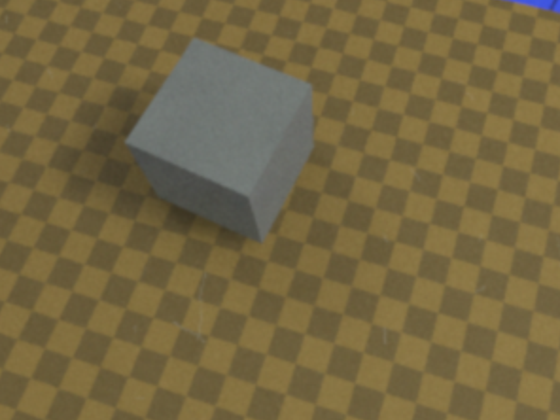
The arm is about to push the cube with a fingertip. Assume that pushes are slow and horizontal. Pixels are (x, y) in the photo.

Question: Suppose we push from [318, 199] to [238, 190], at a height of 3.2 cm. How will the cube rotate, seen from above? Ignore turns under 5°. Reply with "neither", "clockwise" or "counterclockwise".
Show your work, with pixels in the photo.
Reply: In the photo, it goes mostly left.
The center of mass is at [229, 144]. Projected to the push's height, it's at [226, 133].
The push's line passes below the center of mass.
Pushing left, below the center of mass, turns it clockwise.
Answer: clockwise
